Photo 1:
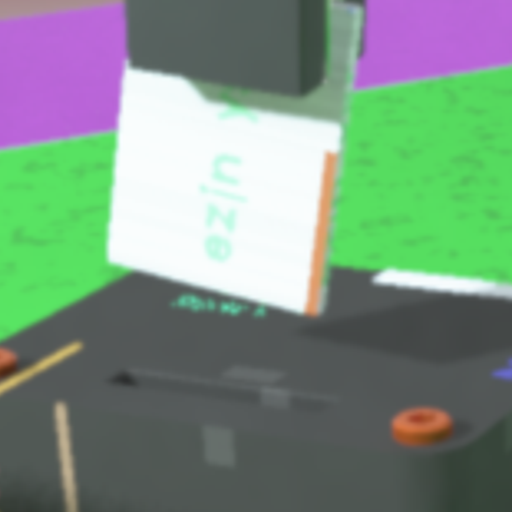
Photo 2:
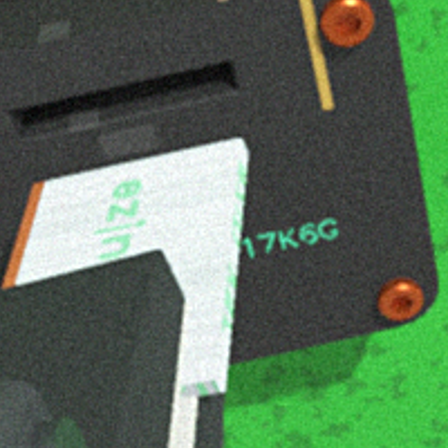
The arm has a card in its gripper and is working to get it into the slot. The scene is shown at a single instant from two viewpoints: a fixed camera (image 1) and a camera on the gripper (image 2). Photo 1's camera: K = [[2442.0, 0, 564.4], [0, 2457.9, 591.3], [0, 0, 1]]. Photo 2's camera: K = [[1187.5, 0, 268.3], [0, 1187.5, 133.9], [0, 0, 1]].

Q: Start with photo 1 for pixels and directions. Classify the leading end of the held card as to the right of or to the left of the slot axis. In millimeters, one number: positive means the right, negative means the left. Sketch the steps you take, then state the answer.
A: Leading end at (215, 286), slot at (220, 390)
Gap along the axis ≈ 10.6 mm
Pushed straight in, it lands at (223, 381)
Its miss has a component of 3.3 px to the right
Scale that way ≈ 9.43 px/mm
Offset = 3.3 / 9.43 = 0.3 mm
Answer: 0.3
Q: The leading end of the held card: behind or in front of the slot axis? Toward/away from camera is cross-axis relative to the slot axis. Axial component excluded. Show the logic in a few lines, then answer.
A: Photo 1: leading end at (215, 286), slot at (220, 390)
Photo 2: leading end at (139, 167), slot at (124, 101)
Let g be the gap along the axis, d the offset away from photo 1's camera, and s the offset to the right in photo 1
s ≈ 0.4 mm
In photo 1 it looks 10.8 mm out along the axis: 0.94 g + 0.34 d = 10.8
In photo 2 it looks 1.7 mm across the axis (right is positive): 0.75 d - 0.66 s = 1.7
Solving: g = 10.5 mm, d = 2.6 mm
Answer: behind
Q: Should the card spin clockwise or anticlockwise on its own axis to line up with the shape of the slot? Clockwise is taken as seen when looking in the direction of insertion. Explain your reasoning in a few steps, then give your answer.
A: Across its leading end, its midline runs from (112, 259) to (319, 314)
Matched to the slot, that would run from (118, 256) to (314, 317)
So it's rolled about 6° anticlockwise
Answer: clockwise
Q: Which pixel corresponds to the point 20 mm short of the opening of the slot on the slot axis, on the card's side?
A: (204, 206)
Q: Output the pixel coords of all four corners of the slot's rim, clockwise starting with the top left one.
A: (107, 381), (127, 369), (336, 398), (318, 411)
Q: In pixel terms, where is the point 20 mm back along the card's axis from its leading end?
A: (235, 99)
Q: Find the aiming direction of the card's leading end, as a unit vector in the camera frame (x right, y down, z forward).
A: [-0.16, 0.90, 0.41]
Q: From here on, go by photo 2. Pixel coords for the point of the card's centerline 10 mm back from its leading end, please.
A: (126, 232)
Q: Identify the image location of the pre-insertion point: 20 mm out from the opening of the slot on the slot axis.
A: (123, 203)
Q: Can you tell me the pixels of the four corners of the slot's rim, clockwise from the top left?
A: (8, 112), (230, 61), (238, 91), (19, 141)
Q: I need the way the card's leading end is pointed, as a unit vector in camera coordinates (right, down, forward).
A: [0.05, -0.63, 0.78]
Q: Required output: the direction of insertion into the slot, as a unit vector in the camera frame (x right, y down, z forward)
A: [-0.10, -0.53, 0.84]
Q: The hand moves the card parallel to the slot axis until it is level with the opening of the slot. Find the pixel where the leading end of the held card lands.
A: (138, 116)
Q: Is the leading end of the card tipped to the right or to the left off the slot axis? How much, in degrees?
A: right, 8°
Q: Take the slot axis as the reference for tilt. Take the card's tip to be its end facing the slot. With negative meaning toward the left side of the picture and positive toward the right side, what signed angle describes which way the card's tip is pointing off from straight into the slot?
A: +8°
